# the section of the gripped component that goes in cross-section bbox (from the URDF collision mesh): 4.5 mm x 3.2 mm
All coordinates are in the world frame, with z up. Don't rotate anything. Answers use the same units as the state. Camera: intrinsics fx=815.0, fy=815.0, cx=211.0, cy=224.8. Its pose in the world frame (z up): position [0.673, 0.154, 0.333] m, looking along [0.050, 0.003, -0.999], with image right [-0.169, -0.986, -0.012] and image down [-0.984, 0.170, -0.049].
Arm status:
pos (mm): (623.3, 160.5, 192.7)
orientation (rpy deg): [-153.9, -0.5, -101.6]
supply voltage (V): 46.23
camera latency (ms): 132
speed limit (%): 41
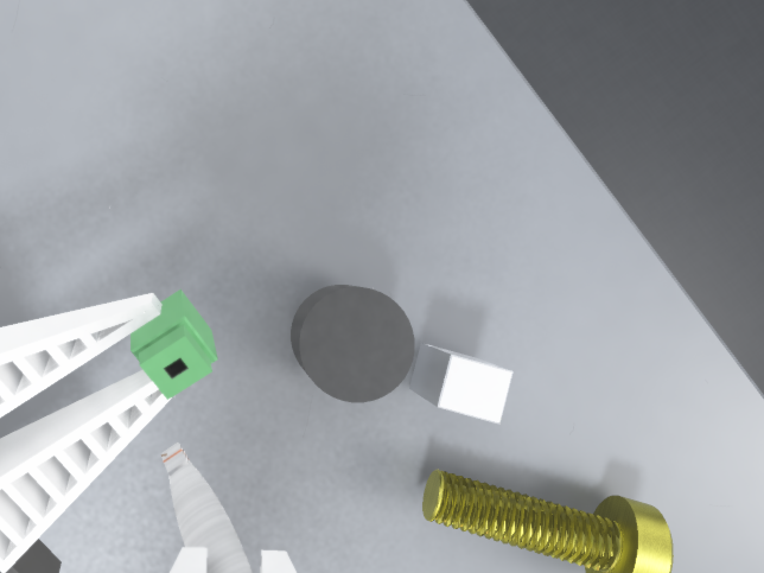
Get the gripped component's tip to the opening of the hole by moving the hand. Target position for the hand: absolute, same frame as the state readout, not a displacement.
(638.1, 158.5, 169.4)
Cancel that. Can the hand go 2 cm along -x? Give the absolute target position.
(603.3, 160.5, 192.7)
